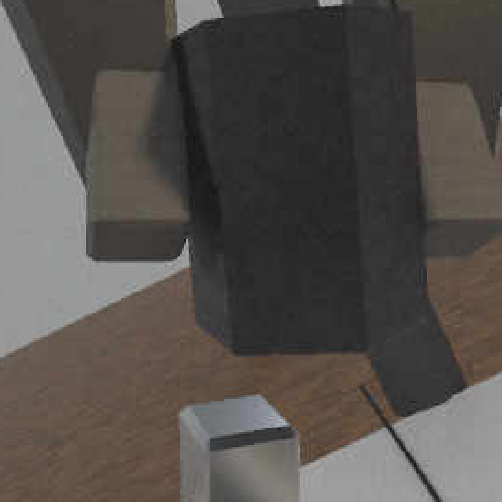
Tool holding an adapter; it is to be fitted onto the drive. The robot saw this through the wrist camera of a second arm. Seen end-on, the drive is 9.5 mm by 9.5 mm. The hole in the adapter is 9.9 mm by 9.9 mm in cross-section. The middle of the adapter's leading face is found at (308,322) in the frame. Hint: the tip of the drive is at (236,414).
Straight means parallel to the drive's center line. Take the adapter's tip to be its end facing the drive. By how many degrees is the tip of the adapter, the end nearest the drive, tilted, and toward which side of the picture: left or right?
3.9° to the right
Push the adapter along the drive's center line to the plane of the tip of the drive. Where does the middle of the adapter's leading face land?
(308,429)
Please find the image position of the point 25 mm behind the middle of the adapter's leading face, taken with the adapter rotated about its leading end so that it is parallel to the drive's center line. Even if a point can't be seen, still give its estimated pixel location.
(307,42)
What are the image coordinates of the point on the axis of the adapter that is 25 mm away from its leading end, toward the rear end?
(287,44)
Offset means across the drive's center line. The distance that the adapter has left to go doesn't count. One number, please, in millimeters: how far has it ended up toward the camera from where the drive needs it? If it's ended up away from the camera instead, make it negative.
+3.1 mm
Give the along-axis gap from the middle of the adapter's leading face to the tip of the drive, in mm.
10.2 mm
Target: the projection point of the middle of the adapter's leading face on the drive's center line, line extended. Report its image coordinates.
(235,313)
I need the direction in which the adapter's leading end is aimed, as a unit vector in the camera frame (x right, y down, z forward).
[0.09, 0.99, 0.10]
